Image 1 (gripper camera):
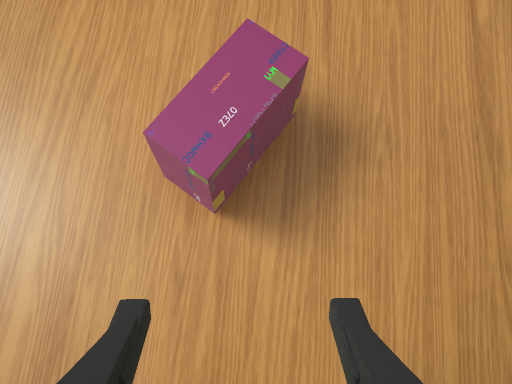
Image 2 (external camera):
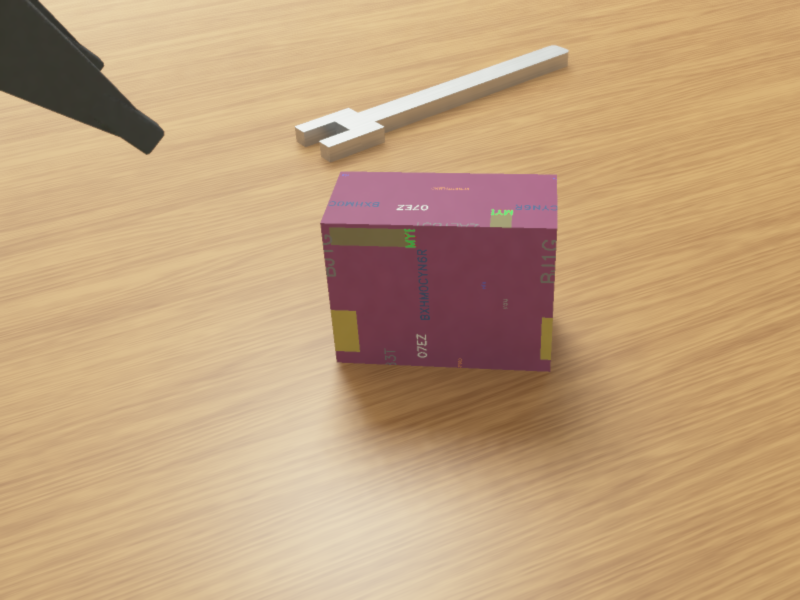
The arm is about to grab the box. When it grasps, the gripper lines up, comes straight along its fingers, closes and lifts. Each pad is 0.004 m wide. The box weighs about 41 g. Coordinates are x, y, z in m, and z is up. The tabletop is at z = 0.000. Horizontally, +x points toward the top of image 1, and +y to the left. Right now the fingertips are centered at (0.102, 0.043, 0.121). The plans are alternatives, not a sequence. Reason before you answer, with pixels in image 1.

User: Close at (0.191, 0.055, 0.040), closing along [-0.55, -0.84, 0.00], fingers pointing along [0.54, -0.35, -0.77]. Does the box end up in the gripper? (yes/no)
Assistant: Open fingertips: (180, 106) and (257, 154)
Their height above the table: 0.040 m
Way in: clear.
The fingers overlap it by 0.027 m from their tips.
Width at the pads: 0.036 m
Once gripped, the pads press on it head-on.
Weight: about 41 g
Center of mass: (230, 122)
The pads can hold that.
Answer: yes

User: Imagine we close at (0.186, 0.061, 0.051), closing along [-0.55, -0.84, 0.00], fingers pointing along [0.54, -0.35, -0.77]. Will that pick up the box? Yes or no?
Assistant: Open fingertips: (163, 104) and (244, 154)
Their height above the table: 0.051 m
Way in: clear.
The fingers overlap it by 0.012 m from their tips.
Width at the pads: 0.036 m
Once gripped, the pads press on it about 5° from head-on.
Weight: about 41 g
Center of mass: (230, 122)
The pads can hold that.
Answer: Yes
